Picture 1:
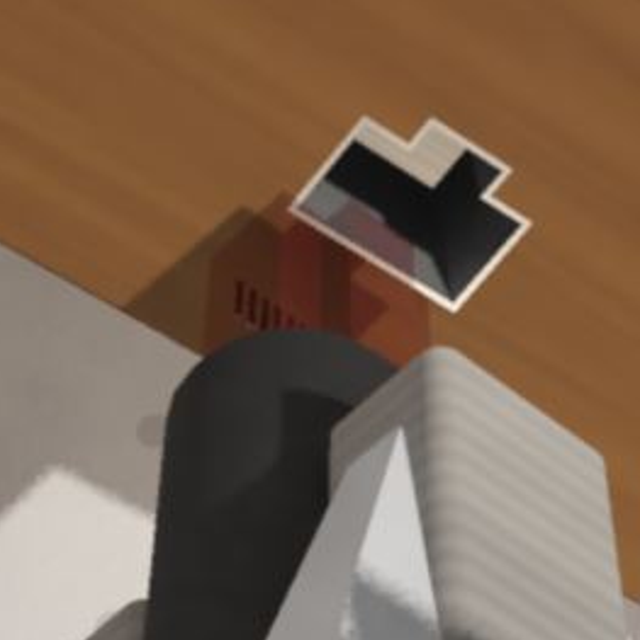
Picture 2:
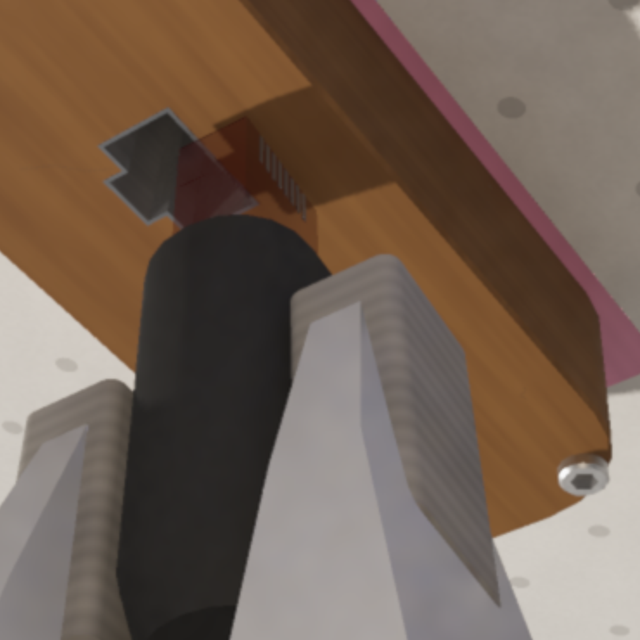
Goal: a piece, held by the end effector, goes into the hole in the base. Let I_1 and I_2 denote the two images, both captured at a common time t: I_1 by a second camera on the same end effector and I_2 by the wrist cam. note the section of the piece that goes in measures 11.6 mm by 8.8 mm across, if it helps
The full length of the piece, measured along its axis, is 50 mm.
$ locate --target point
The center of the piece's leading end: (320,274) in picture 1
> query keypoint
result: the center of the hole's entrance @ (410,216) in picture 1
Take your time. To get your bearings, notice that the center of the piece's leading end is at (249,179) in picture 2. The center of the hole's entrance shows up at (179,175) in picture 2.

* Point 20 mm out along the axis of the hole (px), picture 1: (439,401)
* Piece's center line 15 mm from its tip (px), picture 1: (317,436)
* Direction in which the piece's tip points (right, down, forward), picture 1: [-0.05, -0.60, 0.80]
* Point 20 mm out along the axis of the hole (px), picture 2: (147,344)
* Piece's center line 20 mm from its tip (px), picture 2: (246,338)
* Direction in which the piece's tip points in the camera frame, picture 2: [-0.05, -0.60, 0.80]
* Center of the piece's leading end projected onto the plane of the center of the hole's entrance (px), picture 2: (250,167)
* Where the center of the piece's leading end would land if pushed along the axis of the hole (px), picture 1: (319,261)
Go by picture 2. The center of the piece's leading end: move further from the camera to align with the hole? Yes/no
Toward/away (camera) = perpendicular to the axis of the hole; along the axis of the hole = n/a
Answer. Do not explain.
Yes
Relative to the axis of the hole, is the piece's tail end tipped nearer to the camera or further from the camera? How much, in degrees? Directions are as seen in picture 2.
5° nearer
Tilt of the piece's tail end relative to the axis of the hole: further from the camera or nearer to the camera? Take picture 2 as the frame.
Nearer
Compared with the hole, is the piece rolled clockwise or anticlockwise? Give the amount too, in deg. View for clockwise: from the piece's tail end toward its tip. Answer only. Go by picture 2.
5° clockwise
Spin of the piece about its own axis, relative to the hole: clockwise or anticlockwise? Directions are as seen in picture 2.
Clockwise
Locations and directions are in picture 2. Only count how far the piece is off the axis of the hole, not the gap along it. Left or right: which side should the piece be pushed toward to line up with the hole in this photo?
left
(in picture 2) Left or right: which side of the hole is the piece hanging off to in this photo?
right
